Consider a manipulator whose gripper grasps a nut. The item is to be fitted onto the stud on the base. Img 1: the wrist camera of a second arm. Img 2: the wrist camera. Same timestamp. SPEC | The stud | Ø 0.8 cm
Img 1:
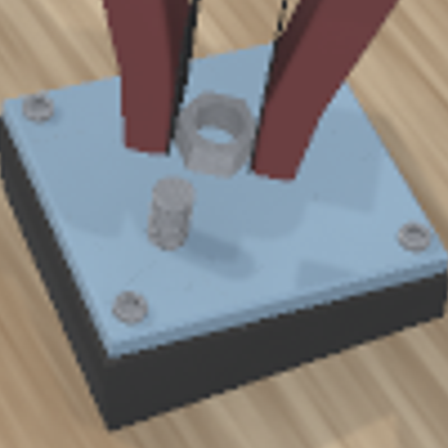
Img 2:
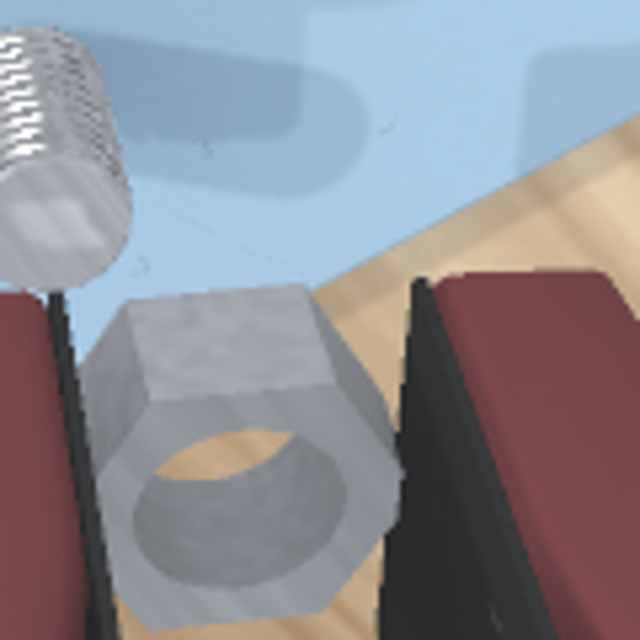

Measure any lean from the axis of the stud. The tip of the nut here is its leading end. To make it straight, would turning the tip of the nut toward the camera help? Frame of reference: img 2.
No
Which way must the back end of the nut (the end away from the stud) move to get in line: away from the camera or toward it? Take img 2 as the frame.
Toward it
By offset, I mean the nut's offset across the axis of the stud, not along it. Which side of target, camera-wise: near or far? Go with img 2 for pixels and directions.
Far.
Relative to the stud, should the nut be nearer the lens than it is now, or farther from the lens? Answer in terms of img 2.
Nearer
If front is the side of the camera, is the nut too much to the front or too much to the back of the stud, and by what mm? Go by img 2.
Too much to the back, 1 mm.
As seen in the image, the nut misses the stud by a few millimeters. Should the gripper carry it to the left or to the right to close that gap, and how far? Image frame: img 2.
To the left, 5 mm
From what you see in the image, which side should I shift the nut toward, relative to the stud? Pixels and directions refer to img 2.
The left
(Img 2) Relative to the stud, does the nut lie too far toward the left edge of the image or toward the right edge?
It lies too far toward the right edge.
